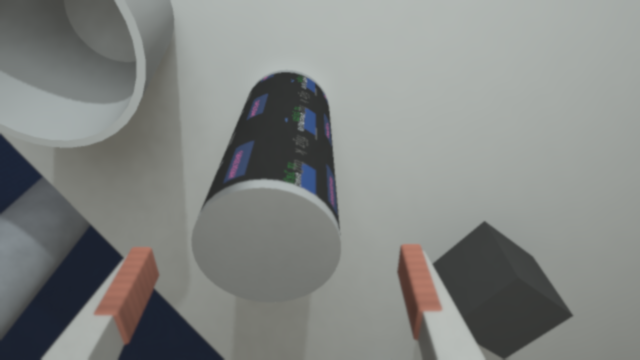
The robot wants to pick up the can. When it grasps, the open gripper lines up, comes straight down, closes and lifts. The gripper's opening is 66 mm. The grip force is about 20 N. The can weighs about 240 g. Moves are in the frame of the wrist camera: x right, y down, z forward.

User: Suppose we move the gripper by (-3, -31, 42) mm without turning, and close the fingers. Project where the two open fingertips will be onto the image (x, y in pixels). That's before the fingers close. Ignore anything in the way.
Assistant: (194, 155) and (369, 153)

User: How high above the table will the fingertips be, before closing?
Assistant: 109 mm

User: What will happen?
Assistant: A finger catches its edge, and pushes it aside.

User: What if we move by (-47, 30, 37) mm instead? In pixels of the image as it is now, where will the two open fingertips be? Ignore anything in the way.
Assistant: (69, 322) and (250, 319)

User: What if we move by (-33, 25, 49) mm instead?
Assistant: (123, 300) and (291, 298)

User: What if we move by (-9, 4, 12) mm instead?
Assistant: (142, 266) and (360, 264)
